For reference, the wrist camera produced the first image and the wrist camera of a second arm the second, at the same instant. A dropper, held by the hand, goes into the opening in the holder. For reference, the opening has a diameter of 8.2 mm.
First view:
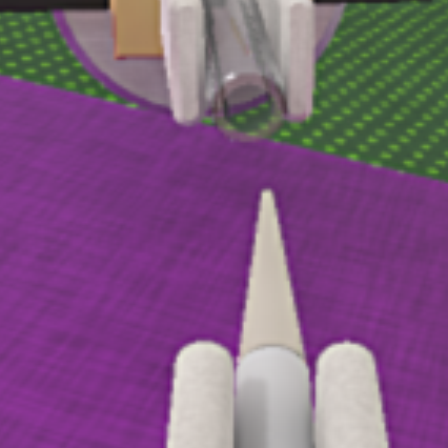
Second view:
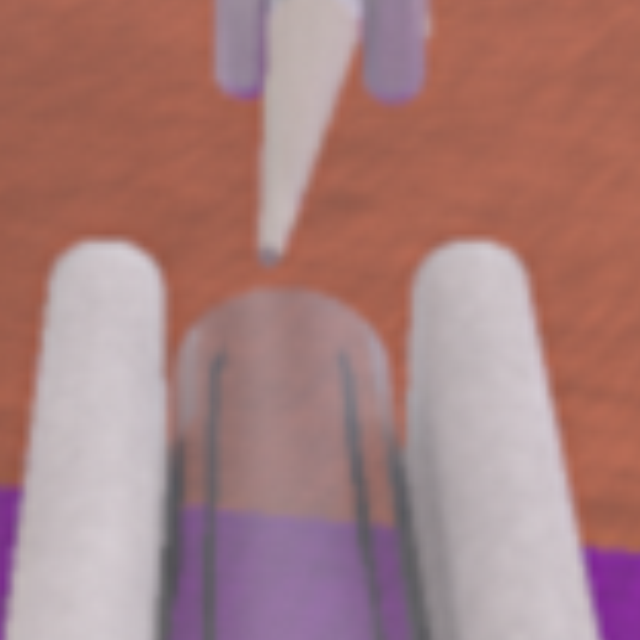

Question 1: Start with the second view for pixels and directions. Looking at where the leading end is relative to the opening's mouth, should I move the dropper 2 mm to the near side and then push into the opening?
Not yet. Tilt the dropper's tail end 6 degrees left and 2 degrees to the far side, pivoting on its leading end. Then make that move, and slide it straight in.
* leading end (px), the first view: (267, 195)
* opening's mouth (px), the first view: (248, 108)
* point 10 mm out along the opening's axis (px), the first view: (255, 136)
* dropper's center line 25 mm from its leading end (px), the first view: (269, 285)
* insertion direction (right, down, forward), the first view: [-0.10, -0.57, 0.82]
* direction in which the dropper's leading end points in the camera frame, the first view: [0.00, -0.53, 0.85]
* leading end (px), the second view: (269, 256)
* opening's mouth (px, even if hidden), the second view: (281, 386)
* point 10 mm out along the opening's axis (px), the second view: (277, 311)
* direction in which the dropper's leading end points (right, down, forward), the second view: [-0.10, 0.40, -0.91]
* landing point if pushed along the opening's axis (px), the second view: (275, 424)
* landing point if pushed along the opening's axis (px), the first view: (250, 122)

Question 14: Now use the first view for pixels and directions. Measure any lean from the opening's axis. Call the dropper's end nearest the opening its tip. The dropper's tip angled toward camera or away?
away
